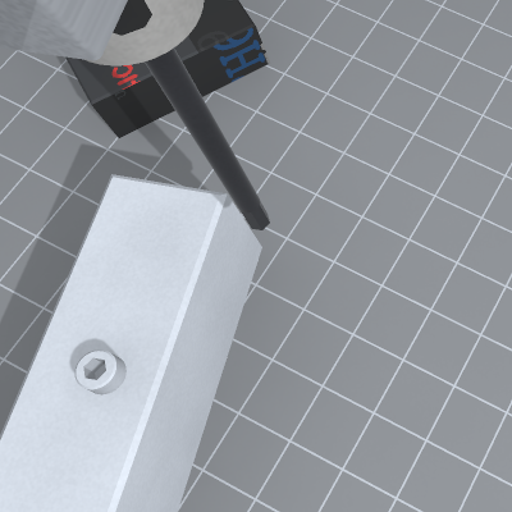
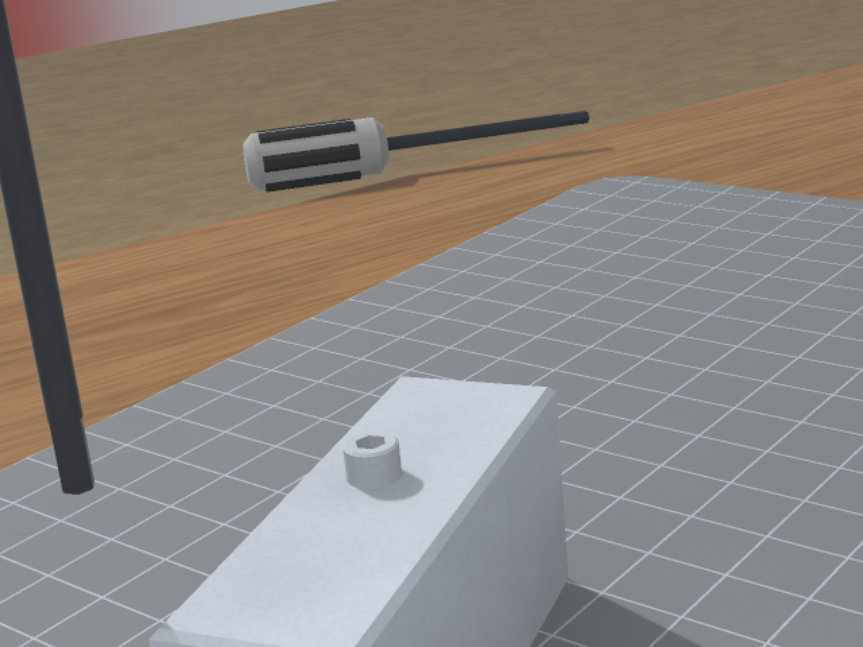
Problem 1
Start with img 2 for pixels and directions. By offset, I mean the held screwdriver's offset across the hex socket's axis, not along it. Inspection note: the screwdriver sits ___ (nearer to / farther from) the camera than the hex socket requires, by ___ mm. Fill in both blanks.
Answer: Nearer to, 15.5 mm
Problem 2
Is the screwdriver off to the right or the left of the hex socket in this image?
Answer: The left
